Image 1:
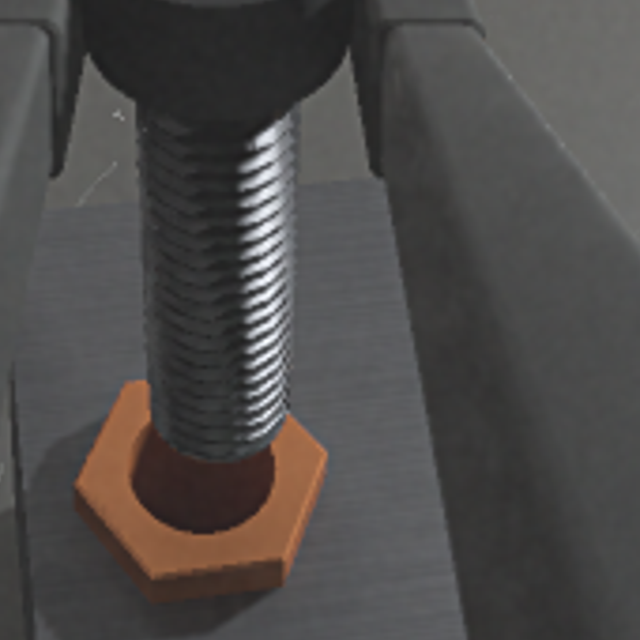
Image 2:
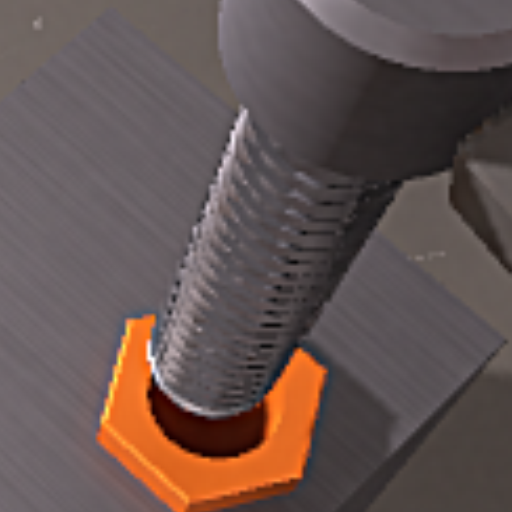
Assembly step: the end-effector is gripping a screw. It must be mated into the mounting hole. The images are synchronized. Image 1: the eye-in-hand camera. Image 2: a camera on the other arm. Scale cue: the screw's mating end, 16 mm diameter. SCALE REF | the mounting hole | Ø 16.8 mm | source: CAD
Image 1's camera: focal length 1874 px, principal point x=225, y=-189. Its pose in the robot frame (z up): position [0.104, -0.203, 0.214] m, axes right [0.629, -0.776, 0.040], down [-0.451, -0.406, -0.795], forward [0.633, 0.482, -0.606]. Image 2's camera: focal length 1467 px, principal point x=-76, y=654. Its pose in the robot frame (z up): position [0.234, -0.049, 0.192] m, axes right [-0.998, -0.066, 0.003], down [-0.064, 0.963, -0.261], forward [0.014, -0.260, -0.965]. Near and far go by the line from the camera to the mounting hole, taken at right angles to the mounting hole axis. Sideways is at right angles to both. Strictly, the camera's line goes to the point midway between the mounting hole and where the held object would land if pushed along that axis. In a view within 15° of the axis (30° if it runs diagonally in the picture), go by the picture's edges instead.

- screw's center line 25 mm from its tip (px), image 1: x=218, y=257
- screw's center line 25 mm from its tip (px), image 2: x=267, y=250
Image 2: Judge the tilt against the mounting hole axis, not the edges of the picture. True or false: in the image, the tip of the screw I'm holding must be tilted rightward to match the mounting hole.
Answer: True
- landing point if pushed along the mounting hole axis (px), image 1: x=215, y=455
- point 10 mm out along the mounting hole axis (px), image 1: x=204, y=413
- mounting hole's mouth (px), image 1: x=201, y=466
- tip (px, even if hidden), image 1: x=219, y=404
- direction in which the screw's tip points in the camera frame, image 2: [-0.03, 0.23, 0.97]
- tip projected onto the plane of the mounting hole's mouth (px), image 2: x=198, y=392
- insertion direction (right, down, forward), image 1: [-0.04, 0.79, 0.61]
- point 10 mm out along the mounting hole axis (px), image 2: x=232, y=359
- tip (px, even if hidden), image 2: x=213, y=356
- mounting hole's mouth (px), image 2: x=215, y=396
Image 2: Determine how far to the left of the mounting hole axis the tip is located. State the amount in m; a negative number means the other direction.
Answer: 0.0021
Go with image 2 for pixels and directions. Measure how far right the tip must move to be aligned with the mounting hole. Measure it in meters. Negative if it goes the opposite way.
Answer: 0.0021
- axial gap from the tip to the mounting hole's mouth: 0.0096 m
